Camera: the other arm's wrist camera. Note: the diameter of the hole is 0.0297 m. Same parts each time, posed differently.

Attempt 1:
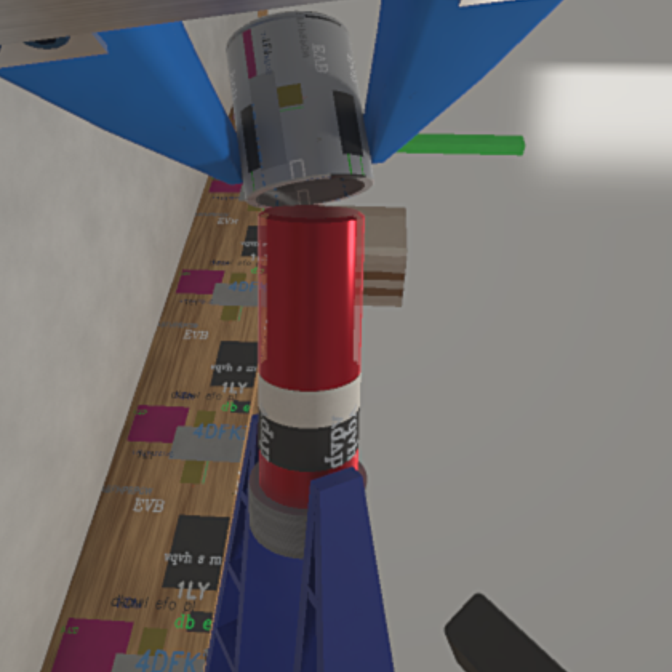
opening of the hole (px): (310, 193)
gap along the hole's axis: 4.7 mm

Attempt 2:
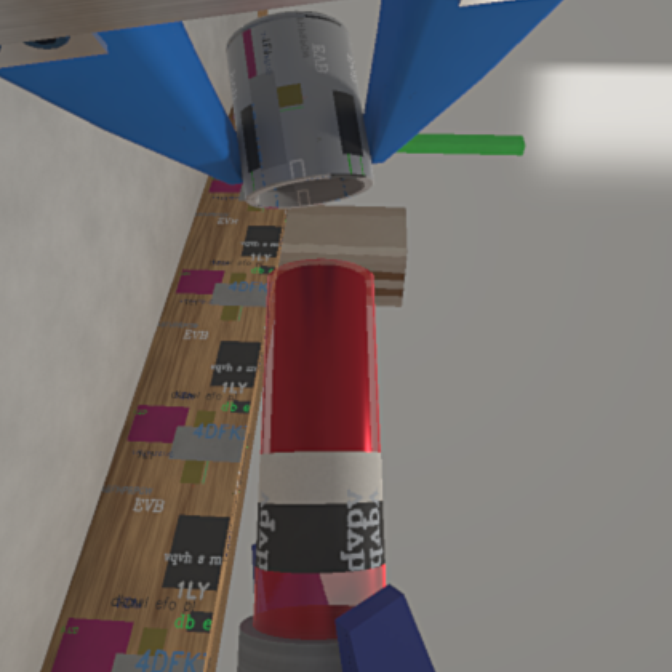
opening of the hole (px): (310, 193)
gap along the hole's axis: 21.9 mm

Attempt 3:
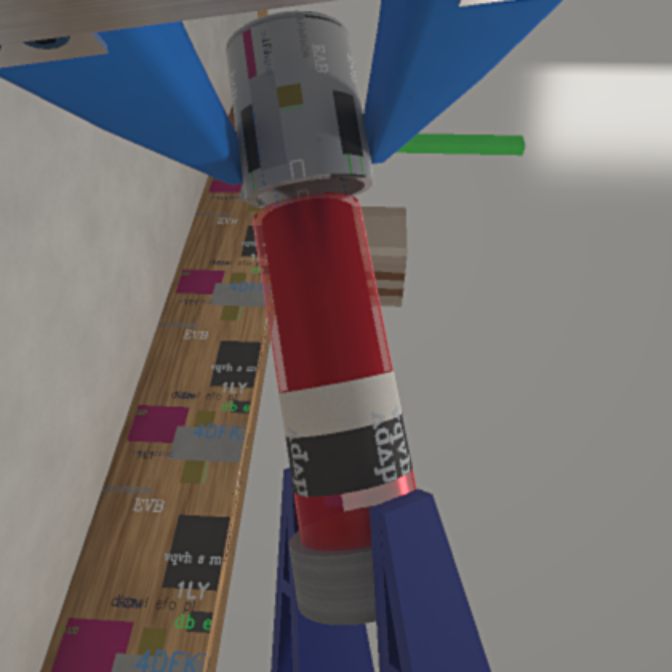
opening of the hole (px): (310, 193)
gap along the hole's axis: 4.3 mm

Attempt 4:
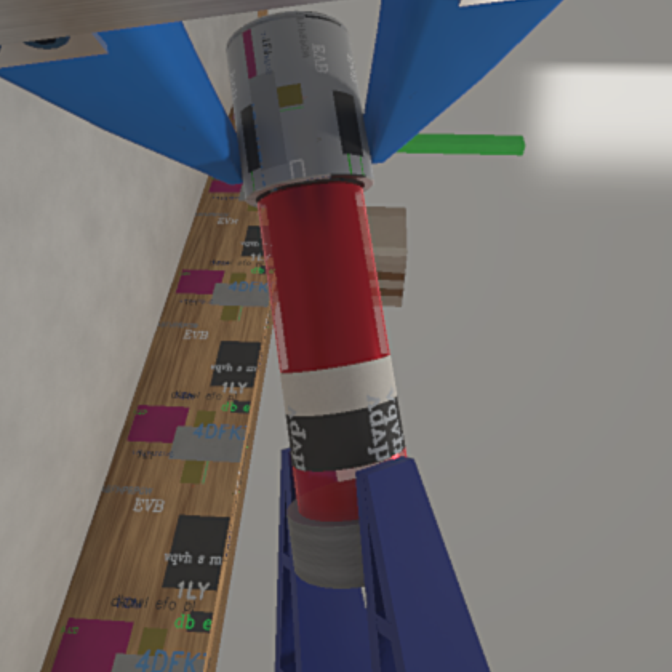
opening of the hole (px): (310, 193)
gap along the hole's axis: 0.1 mm

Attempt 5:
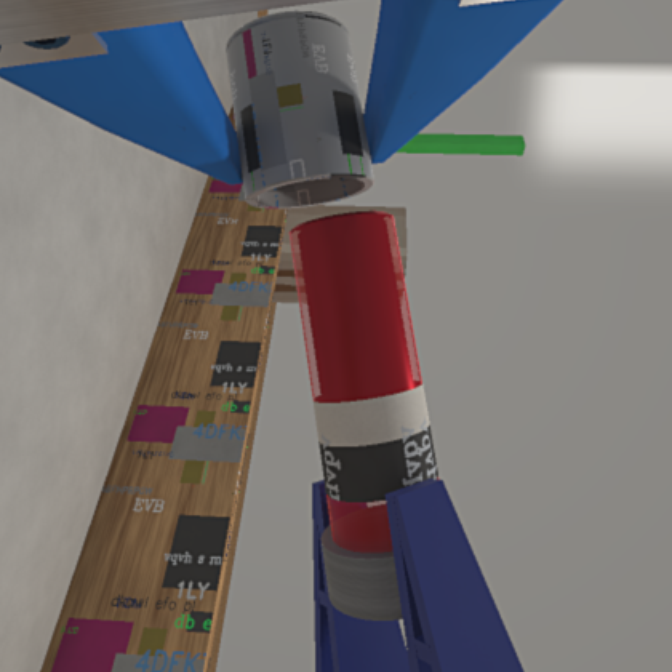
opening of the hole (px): (310, 193)
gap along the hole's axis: 8.6 mm

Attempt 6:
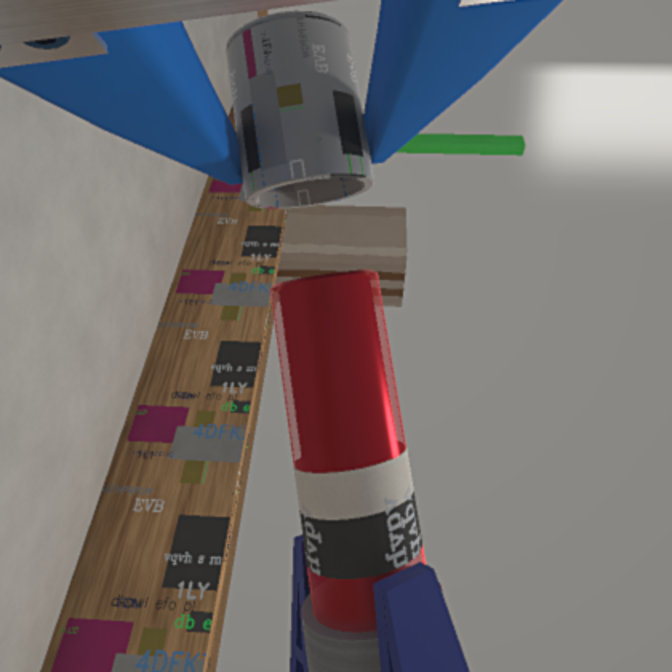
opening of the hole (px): (310, 193)
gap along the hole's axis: 22.9 mm

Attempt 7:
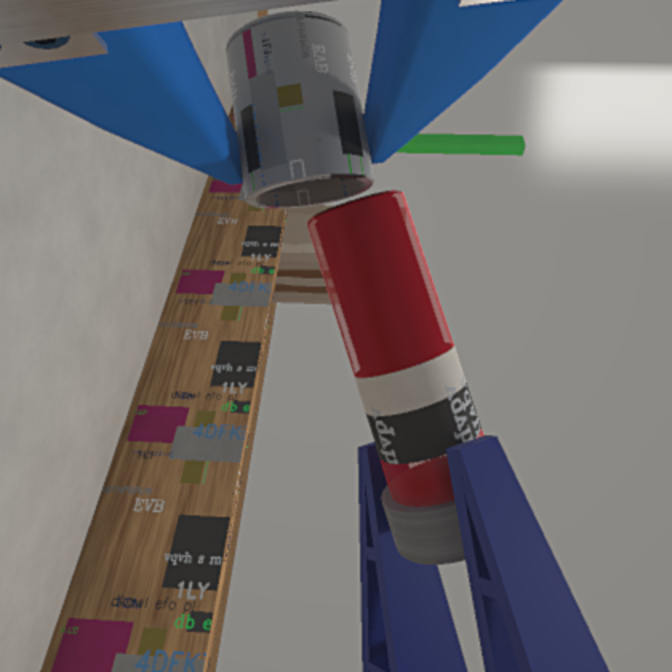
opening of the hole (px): (310, 193)
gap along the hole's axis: 3.6 mm

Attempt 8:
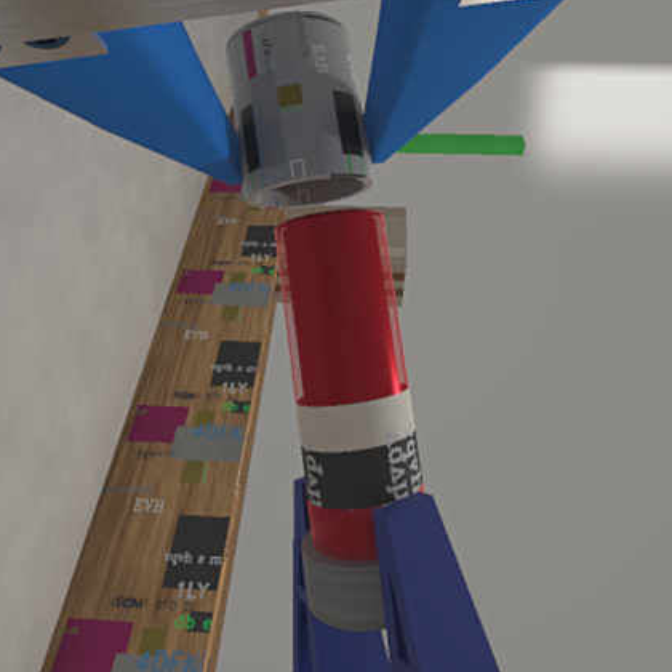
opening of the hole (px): (310, 193)
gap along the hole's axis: 8.1 mm
